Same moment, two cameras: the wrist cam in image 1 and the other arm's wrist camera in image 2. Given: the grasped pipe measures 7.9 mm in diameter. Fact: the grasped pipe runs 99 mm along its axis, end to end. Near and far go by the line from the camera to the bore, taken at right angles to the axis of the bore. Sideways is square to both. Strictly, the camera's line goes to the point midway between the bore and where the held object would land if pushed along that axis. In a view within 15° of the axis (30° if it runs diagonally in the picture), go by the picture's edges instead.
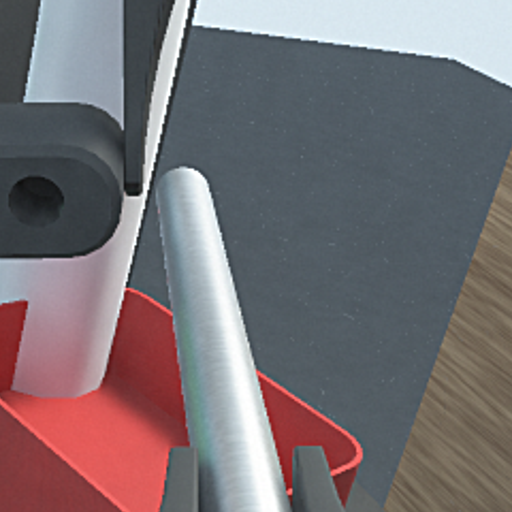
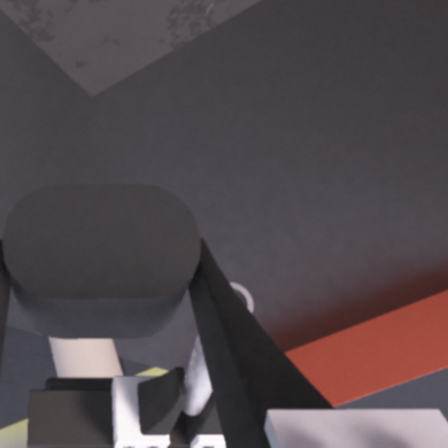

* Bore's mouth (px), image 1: [36, 201]
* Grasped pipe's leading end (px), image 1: [182, 192]
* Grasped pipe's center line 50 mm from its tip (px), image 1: [216, 364]
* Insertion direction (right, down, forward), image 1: [-0.01, -0.38, 0.92]
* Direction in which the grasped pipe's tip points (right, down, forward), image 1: [-0.10, -0.38, 0.92]
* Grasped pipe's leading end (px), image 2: [230, 303]
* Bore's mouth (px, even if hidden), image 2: [109, 292]
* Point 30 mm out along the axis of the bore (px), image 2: [103, 337]
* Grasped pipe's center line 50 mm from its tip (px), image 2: [205, 366]
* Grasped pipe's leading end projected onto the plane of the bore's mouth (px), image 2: [232, 301]
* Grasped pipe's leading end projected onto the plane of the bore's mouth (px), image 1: [182, 189]

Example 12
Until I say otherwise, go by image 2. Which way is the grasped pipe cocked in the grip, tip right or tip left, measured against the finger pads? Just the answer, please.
Left

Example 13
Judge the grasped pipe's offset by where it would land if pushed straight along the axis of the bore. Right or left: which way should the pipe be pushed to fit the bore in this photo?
It should be pushed to the left.

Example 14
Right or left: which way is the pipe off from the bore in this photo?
It's off to the right.

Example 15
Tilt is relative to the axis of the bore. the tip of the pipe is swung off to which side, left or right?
left

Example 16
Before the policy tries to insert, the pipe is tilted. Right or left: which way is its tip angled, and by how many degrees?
Left, 4 degrees

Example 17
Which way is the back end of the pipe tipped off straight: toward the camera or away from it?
The back end is tipped away from the camera.

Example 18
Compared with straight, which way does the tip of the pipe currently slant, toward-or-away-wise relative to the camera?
Toward the camera
